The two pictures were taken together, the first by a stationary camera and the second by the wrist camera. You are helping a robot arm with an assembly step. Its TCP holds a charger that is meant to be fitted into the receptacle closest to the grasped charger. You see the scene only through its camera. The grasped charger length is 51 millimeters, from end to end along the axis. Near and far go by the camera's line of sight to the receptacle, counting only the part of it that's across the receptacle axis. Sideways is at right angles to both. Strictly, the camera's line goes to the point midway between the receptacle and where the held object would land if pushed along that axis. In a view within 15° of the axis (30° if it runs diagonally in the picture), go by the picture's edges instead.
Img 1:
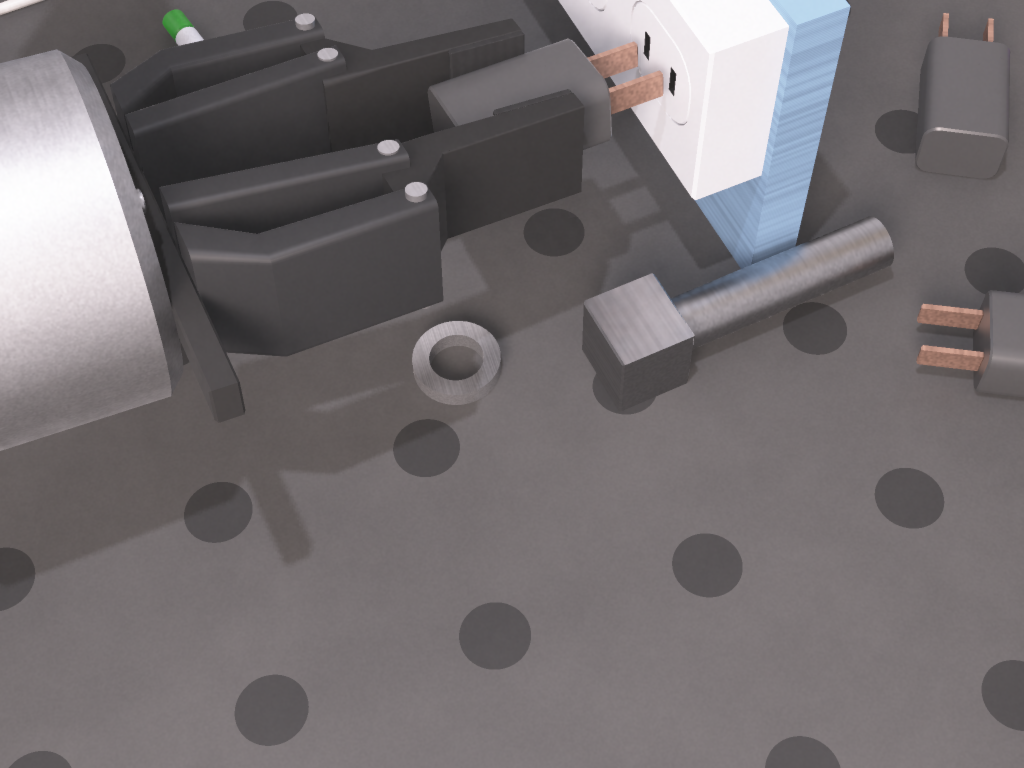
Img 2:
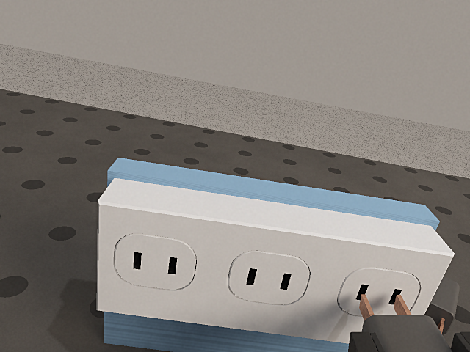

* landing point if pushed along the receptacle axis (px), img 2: [377, 295]
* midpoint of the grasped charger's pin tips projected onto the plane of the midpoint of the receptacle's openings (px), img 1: [658, 64]
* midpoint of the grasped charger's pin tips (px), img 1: [649, 68]
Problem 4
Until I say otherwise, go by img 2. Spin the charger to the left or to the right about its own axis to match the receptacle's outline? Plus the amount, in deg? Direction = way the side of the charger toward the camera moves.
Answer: right, 9 degrees
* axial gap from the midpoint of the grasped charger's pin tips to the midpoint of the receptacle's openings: 2.4 mm
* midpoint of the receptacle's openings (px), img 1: [659, 63]
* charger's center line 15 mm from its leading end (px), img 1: [591, 88]
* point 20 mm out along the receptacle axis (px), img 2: [399, 338]
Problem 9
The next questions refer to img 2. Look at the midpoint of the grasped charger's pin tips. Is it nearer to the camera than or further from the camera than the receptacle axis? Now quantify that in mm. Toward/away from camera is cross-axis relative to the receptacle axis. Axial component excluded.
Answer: further, 0.4 mm
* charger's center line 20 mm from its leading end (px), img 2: [400, 345]
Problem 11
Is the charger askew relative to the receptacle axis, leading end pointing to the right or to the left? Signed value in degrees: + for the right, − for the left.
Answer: 0
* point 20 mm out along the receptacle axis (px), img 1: [582, 91]
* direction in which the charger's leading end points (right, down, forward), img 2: [0.01, -0.42, 0.91]
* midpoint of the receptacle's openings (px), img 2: [378, 294]
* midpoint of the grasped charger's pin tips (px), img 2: [379, 300]
